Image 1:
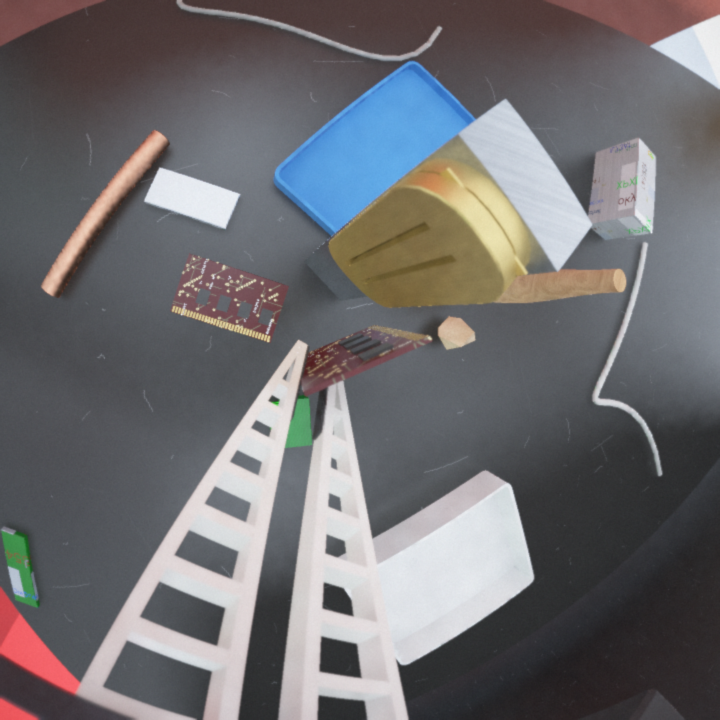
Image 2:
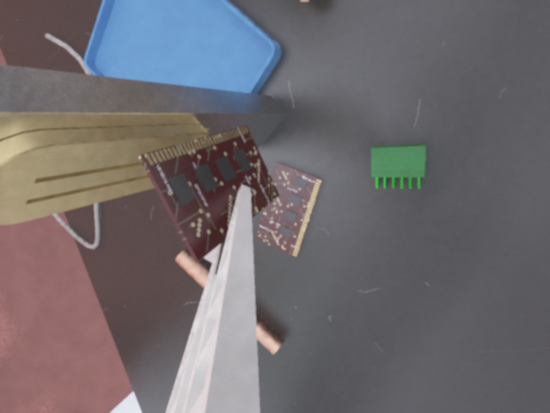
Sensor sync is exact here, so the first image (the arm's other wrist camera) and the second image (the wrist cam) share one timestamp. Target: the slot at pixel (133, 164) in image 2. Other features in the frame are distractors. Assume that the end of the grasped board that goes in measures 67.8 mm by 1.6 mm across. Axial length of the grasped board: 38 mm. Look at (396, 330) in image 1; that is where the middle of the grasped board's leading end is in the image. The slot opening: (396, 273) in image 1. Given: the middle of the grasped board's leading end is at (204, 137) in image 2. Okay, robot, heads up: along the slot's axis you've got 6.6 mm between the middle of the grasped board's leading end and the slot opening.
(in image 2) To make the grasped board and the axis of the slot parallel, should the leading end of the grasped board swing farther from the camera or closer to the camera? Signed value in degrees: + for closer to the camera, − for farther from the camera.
-18
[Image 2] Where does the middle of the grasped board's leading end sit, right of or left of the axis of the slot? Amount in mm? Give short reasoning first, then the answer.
Leading end at (204, 137), slot at (133, 164)
Gap along the axis ≈ 6.6 mm
Pushed straight in, it lands at (193, 125)
Its miss has a component of 71.9 px right
Scale that way ≈ 2.62 px/mm
Offset = 71.9 / 2.62 = 27.4 mm
Answer: Right, 27.4 mm
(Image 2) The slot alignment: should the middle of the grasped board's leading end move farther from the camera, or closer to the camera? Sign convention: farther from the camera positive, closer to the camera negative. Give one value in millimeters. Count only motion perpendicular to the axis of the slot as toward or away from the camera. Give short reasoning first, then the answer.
Image 2: leading end at (204, 137), slot at (133, 164)
Image 1: leading end at (396, 330), slot at (396, 273)
Let g be the gap along the axis, d the offset away from image 2's camera, and s the offset to the right in image 2
s ≈ 27.4 mm
In image 2 it looks 6.5 mm out along the axis: 0.89 g + 0.45 d - 0.05 s = 6.5
In image 1 it looks 15.0 mm across the axis (right is positive): -0.74 d + 0.67 s = 15.0
Solving: g = 6.5 mm, d = 4.5 mm
Answer: -4.5
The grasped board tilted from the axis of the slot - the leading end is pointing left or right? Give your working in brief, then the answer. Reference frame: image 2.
Leading end at (204, 137)
20 mm back along its center line: (226, 182)
If it were straight, that would be at (236, 174)
The difference has a component of 11.6 px left
At about 2.52 px/mm, that's 11.6 / 2.52 = 4.6 mm
Its tail end leans asin(4.6 / 20) = 13° that way, so its leading end points right
Answer: Right
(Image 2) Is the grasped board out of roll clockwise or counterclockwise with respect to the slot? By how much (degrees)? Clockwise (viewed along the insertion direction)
Counterclockwise, 2 deg
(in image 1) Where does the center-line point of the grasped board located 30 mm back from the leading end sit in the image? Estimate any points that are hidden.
(320, 363)
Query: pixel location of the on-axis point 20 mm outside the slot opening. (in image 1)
(350, 318)
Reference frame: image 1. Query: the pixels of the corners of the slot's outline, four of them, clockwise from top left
(361, 280), (449, 255), (455, 262), (364, 284)
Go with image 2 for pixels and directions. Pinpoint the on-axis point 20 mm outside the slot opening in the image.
(166, 204)
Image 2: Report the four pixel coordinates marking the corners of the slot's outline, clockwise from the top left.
(39, 178), (192, 153), (190, 156), (37, 182)
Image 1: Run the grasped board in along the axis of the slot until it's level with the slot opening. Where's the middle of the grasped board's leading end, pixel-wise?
(409, 318)
